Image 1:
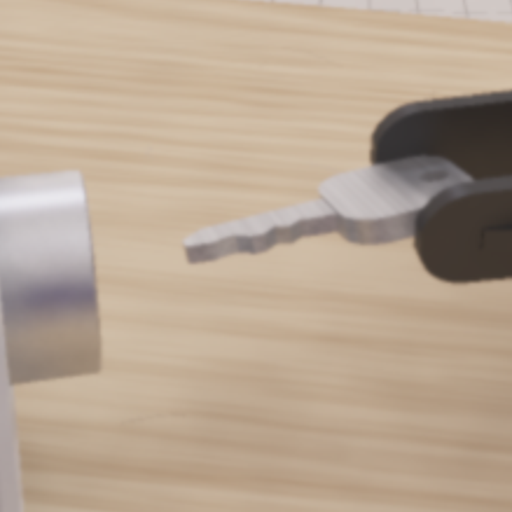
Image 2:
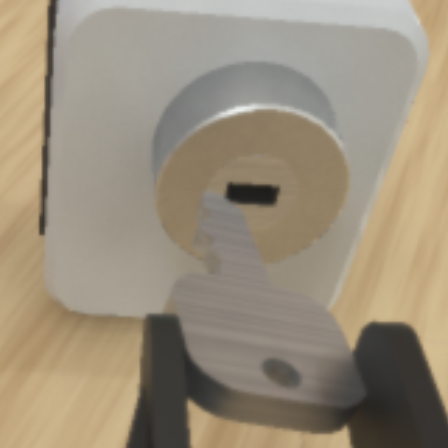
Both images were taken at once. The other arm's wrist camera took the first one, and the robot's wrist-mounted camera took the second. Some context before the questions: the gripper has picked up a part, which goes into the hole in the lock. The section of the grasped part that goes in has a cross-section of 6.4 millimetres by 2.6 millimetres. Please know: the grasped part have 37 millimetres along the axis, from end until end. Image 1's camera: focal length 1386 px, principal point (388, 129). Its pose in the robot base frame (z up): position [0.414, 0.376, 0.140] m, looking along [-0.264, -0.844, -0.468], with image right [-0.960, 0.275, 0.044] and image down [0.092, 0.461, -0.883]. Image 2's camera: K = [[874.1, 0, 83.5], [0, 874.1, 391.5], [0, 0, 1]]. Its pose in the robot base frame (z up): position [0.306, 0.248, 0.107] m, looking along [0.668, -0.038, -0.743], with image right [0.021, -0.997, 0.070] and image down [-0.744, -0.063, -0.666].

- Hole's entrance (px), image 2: (251, 194)
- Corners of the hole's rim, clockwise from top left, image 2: (227, 182), (280, 185), (275, 206), (223, 202)

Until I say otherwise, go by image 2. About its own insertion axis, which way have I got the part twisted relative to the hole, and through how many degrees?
Clockwise, through 12 degrees.

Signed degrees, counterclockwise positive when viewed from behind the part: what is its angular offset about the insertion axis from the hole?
-12
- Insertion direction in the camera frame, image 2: [0.02, -0.74, 0.67]
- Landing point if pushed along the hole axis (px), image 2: (202, 149)
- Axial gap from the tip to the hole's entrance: 11.2 mm

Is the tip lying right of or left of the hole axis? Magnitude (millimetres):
Left, 5.5 mm

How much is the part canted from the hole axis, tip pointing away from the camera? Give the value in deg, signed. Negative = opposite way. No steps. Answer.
4

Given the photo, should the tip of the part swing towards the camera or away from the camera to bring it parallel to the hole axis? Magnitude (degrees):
Towards, 4 degrees
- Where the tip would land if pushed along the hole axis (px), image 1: (93, 263)
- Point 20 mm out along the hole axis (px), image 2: (269, 292)
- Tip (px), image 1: (185, 252)

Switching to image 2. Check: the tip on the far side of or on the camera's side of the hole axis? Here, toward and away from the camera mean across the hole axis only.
Camera's side

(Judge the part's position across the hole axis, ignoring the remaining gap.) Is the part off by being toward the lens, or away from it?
Toward the lens, 8.4 mm.
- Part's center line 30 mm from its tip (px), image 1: (409, 195)

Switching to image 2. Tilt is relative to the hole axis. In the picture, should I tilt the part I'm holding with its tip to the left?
No

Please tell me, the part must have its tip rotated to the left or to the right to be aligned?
To the right.
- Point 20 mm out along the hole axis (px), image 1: (243, 253)
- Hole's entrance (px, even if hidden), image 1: (90, 270)
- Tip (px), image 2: (208, 201)
